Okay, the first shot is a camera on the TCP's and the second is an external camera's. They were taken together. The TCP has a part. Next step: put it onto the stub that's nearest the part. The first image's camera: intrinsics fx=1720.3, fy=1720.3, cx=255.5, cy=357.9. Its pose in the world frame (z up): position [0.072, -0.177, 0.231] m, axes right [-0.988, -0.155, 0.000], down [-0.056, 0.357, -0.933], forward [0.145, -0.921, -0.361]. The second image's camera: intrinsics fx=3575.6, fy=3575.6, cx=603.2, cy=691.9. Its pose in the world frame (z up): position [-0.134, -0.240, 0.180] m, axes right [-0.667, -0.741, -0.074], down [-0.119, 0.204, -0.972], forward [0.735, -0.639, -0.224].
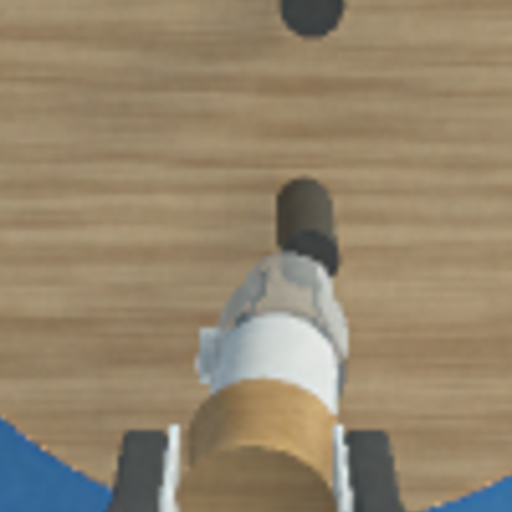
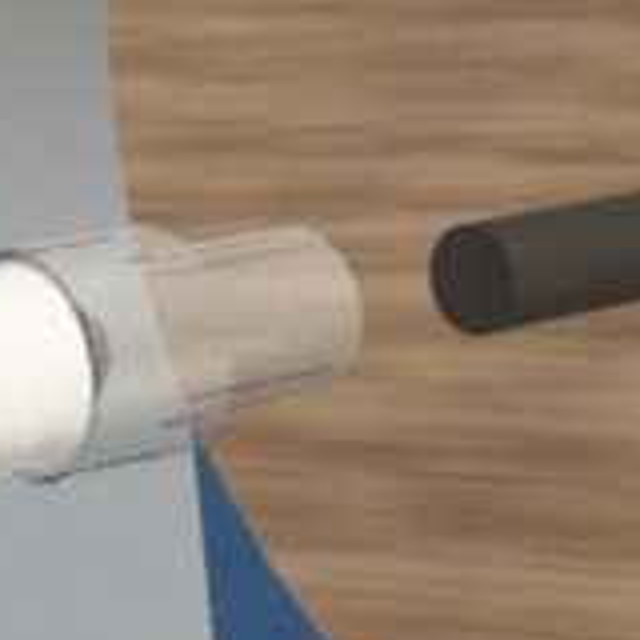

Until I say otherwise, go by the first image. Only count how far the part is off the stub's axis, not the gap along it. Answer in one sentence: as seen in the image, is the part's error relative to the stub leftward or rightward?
Its error is leftward.
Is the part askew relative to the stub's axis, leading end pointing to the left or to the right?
right
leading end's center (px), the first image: (287, 295)
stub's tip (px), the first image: (309, 260)
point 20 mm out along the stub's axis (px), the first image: (313, 301)
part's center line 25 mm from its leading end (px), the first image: (278, 358)
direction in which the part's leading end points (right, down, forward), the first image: [0.07, -0.37, 0.93]
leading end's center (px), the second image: (307, 309)
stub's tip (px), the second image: (471, 280)
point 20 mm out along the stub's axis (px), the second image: (310, 313)
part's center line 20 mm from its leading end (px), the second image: (121, 347)
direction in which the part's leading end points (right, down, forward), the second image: [0.68, -0.23, 0.70]
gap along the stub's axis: 16.6 mm
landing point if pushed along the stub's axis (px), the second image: (439, 282)
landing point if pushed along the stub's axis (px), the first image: (285, 261)
